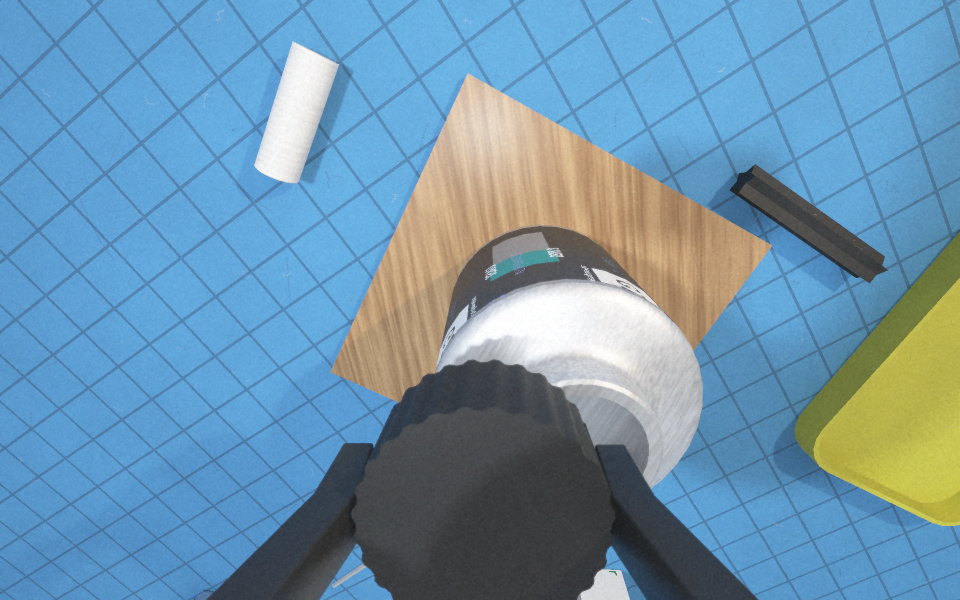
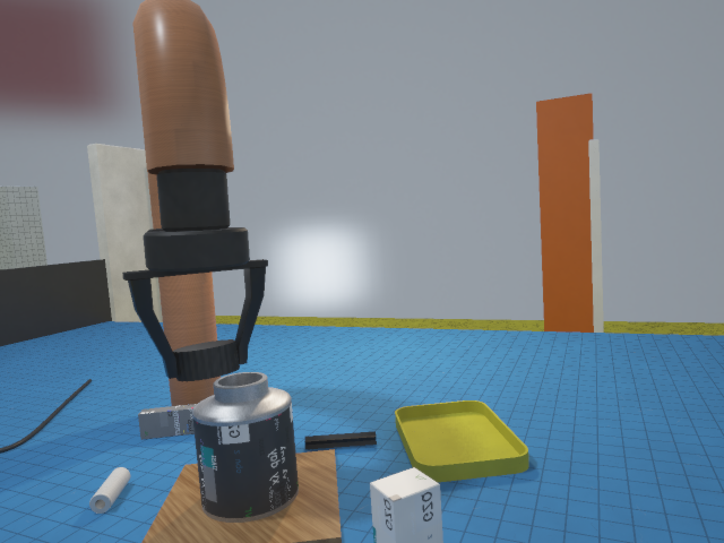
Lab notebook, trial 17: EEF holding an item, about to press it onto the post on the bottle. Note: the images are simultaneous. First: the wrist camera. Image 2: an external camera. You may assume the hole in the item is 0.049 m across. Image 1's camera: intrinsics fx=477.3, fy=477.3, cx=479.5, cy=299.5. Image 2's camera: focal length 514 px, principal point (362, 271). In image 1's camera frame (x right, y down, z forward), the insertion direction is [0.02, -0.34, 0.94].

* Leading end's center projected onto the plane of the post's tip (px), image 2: (209, 384)
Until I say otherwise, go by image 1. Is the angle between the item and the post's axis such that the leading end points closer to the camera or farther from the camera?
Farther
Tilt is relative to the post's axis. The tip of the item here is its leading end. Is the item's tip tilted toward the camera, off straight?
No.
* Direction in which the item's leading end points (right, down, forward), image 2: [0.14, 0.99, 0.01]
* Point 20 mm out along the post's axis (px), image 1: (592, 512)
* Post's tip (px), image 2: (240, 379)
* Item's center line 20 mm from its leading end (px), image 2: (205, 350)
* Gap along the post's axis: 9.4 mm
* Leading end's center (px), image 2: (208, 373)
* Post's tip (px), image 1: (577, 456)
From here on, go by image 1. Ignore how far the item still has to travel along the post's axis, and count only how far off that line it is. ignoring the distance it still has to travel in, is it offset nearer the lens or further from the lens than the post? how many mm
nearer the lens, 10.3 mm
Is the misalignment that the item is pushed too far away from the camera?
No
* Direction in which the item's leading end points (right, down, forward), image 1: [0.03, -0.24, 0.97]
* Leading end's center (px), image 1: (485, 458)
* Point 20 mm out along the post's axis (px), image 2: (238, 357)
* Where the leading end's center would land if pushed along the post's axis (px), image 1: (485, 435)
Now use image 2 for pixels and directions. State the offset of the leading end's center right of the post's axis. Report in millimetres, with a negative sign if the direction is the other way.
-26.2
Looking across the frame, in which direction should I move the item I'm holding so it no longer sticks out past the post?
To the right.
